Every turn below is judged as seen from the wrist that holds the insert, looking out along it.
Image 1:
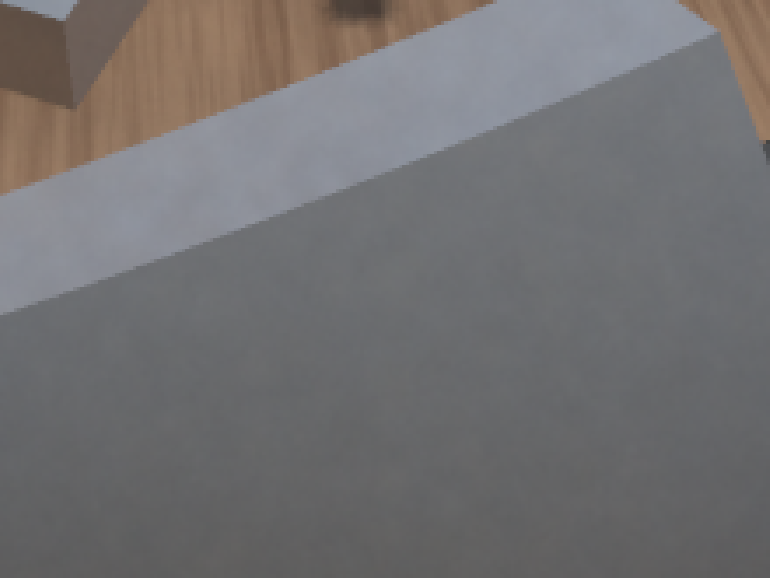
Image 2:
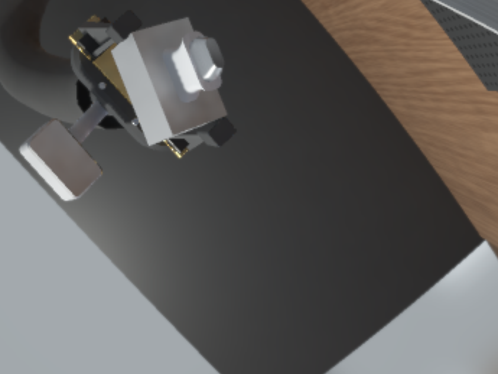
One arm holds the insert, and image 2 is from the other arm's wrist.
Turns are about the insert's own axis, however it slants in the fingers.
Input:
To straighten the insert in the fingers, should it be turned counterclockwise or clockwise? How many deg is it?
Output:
Clockwise, 24°
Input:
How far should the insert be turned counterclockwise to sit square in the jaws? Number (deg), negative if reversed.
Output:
-24
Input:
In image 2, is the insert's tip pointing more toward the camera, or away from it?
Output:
Toward
